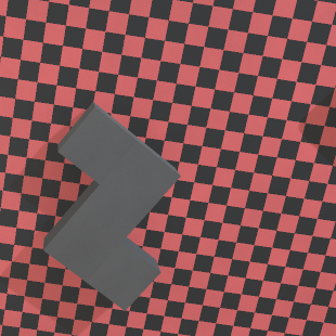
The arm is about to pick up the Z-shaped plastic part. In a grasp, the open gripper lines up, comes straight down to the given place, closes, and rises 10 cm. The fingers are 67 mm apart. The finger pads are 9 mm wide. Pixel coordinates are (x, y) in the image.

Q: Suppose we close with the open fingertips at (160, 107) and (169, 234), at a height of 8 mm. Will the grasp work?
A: No
